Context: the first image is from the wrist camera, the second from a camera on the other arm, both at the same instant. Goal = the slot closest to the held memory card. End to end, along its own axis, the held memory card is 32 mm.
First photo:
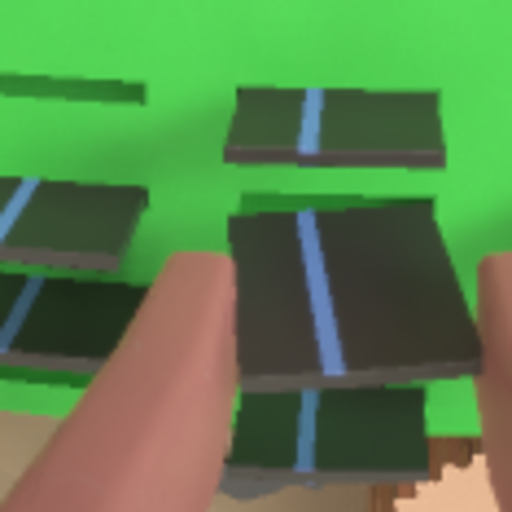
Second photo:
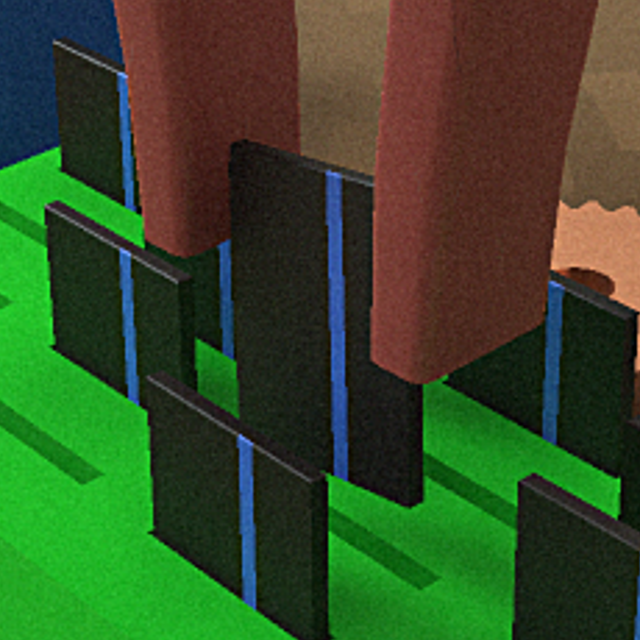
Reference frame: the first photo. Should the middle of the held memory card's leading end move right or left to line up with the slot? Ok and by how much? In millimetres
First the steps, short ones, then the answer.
Leading end at (329, 216), slot at (336, 205)
Gap along the axis ≈ 8.9 mm
Pushed straight in, it lands at (331, 186)
Its miss has a component of 6.2 px left
Scale that way ≈ 8.02 px/mm
Offset = 6.2 / 8.02 = 0.8 mm
=> 0.8 mm right
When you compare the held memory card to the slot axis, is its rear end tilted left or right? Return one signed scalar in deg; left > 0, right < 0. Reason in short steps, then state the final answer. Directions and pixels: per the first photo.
Leading end at (329, 216)
30 mm back along its center line: (362, 367)
If it were straight, that would be at (321, 342)
The difference has a component of 42.8 px right
At about 10.38 px/mm, that's 42.8 / 10.38 = 4.1 mm
Its rear end leans asin(4.1 / 30) = 8° that way, so its leading end points left
=> -8
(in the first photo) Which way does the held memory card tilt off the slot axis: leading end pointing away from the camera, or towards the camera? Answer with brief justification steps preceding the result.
Leading end at (329, 216)
30 mm back along its center line: (362, 367)
If it were straight, that would be at (321, 342)
The difference has a component of 25.0 px away from the camera
At about 8.63 px/mm, that's 25.0 / 8.63 = 2.9 mm
Its rear end leans asin(2.9 / 30) = 6° that way, so its leading end points towards the camera
=> towards
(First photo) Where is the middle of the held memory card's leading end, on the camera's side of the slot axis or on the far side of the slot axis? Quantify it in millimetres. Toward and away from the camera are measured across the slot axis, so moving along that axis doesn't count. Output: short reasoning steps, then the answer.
The first photo: leading end at (329, 216), slot at (336, 205)
The second photo: leading end at (328, 468), slot at (342, 526)
Let g be the gap along the axis, d the offset away from the first photo's camera, and s the offset to the right in the first photo
s ≈ -0.8 mm
In the first photo it looks 1.3 mm out along the axis: 0.41 g + 0.91 d + 0.01 s = 1.3
In the second photo it looks 5.8 mm out along the axis: 0.8 g + 0.39 d + 0.45 s = 5.8
Solving: g = 9.0 mm, d = -2.6 mm
=> 2.6 mm to the camera's side
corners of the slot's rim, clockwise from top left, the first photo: (236, 191), (436, 196), (435, 218), (236, 213)
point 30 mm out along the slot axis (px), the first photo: (330, 321)
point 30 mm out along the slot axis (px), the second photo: (341, 274)
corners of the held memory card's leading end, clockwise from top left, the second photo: (239, 435), (254, 429), (424, 503), (408, 510)
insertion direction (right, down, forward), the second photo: [0.09, 0.88, 0.47]
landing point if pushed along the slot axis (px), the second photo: (328, 540)
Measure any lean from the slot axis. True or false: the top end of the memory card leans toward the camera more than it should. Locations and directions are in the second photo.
False
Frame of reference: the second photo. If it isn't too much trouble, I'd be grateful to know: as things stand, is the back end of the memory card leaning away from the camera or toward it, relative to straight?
Away
